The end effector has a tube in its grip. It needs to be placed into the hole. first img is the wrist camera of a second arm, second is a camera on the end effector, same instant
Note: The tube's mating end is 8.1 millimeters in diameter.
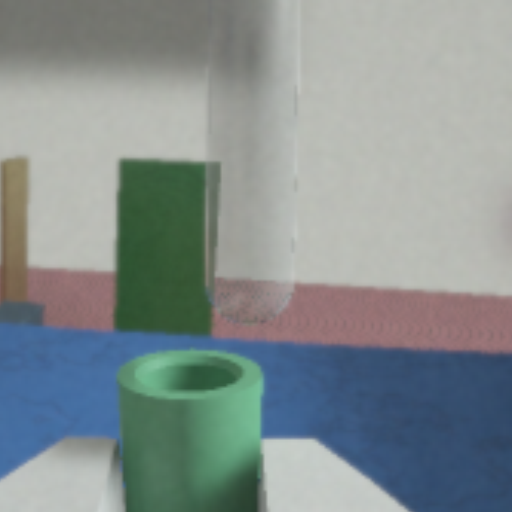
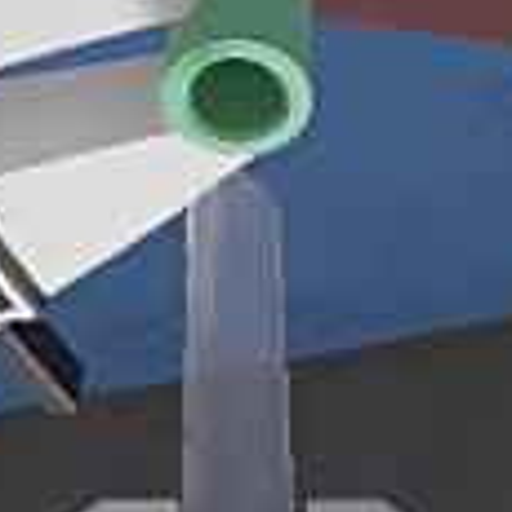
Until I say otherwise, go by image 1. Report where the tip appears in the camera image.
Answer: (248, 322)
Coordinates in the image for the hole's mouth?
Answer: (189, 372)
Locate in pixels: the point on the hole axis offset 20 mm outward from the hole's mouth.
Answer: (186, 168)
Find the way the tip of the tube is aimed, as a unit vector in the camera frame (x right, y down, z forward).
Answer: [-0.01, 0.98, 0.19]
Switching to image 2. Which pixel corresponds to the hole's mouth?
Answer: (235, 100)
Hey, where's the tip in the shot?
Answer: (233, 187)
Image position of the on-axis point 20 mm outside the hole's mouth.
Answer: (226, 254)
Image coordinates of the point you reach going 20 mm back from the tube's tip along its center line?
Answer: (235, 355)
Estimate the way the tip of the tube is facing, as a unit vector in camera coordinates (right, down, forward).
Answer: [-0.04, -0.73, 0.68]
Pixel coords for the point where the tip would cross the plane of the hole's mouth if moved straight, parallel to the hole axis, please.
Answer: (236, 148)
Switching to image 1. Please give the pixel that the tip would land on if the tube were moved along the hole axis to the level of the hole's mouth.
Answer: (248, 379)
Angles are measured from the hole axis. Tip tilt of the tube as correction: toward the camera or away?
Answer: As correction, the tip should be tilted 2.3° away from the camera.
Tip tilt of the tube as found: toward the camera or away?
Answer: As found, the tip is tilted 2.3° toward the camera.
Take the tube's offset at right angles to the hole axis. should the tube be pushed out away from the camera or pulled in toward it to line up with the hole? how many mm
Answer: pushed out away from the camera, 2.2 mm
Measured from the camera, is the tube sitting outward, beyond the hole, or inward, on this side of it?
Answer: Inward
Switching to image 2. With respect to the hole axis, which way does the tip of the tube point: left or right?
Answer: left
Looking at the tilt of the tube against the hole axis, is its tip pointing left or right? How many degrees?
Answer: left, 2.5°
